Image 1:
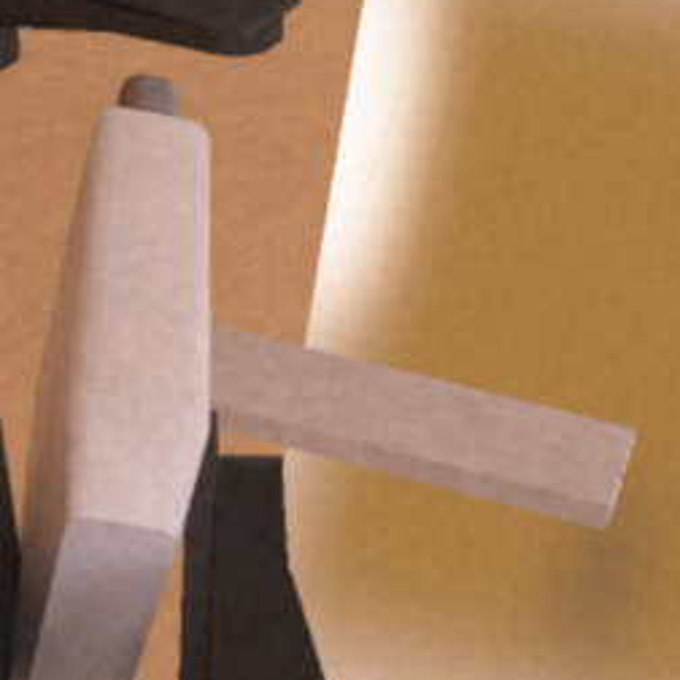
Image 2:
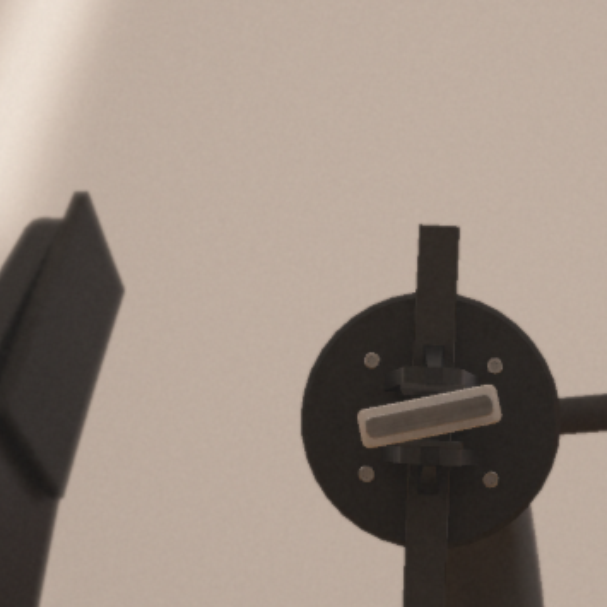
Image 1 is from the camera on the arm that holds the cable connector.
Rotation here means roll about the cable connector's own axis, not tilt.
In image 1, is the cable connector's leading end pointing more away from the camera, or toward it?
Away
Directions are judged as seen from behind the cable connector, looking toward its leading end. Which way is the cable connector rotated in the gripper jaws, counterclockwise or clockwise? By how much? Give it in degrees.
14.1° clockwise
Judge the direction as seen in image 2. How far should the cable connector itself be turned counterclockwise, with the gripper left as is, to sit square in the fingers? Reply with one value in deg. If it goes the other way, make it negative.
-14.1
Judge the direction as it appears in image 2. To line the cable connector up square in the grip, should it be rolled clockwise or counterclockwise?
Clockwise
